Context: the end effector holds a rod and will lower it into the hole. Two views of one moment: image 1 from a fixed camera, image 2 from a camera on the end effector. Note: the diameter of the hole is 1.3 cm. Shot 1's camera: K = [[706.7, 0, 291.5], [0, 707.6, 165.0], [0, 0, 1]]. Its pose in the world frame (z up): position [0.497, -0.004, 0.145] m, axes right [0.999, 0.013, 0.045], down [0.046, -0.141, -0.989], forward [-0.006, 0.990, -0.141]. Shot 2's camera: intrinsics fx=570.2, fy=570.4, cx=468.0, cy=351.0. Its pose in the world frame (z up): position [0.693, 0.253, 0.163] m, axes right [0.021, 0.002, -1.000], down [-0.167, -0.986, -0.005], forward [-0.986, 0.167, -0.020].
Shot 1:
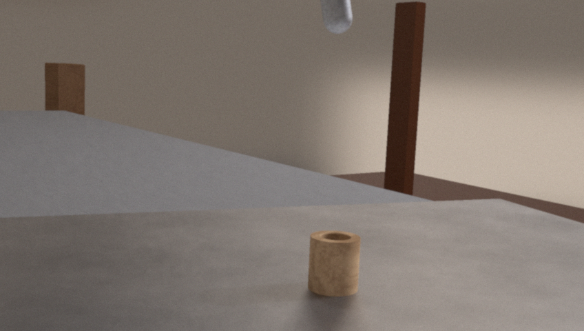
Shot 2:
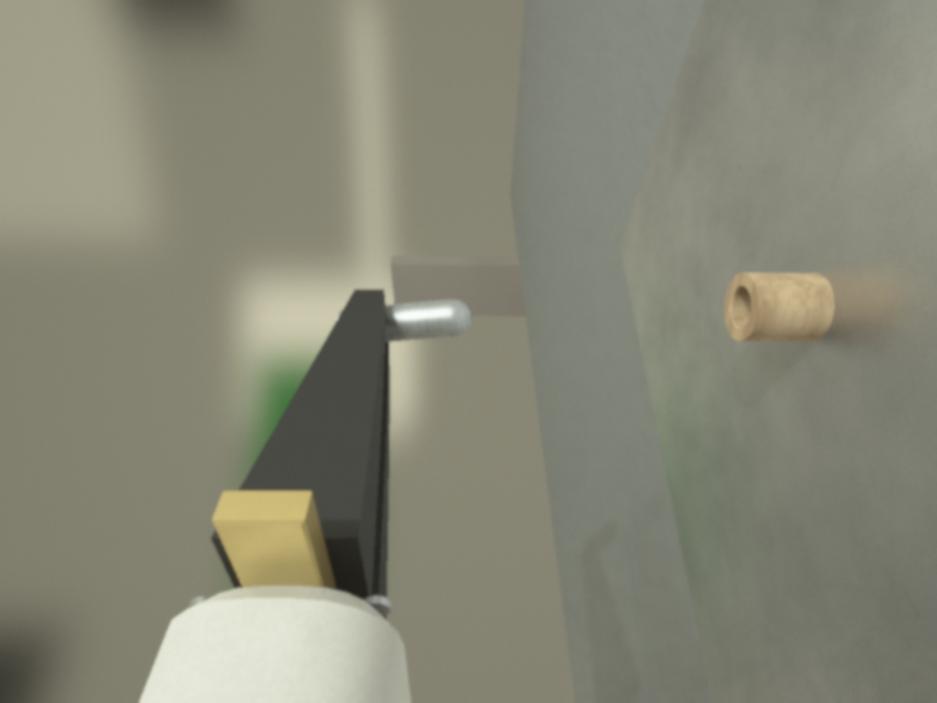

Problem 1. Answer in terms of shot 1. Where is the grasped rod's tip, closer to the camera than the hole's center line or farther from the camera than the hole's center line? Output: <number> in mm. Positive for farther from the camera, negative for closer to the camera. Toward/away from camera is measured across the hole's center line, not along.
-3.1
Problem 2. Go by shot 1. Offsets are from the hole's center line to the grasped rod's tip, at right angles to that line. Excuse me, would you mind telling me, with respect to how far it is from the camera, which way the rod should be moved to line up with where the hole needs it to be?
Farther from the camera
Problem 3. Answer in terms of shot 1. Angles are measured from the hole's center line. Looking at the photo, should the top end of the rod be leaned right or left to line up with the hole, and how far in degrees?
Right, 11°
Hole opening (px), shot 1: (335,236)
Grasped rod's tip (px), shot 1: (339,33)
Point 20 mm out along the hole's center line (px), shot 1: (337,191)
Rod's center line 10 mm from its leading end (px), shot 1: (336,9)
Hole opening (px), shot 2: (740,307)
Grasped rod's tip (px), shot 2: (470,316)
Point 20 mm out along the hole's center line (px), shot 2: (678,306)
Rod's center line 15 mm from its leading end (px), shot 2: (425,320)
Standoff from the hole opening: 87.2 mm
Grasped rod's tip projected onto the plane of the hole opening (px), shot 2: (736,317)
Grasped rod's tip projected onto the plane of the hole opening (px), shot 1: (328,237)
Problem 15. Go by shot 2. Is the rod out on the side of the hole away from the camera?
Yes
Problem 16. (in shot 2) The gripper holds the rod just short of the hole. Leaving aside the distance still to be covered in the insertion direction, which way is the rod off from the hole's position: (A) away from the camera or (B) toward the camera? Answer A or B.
A
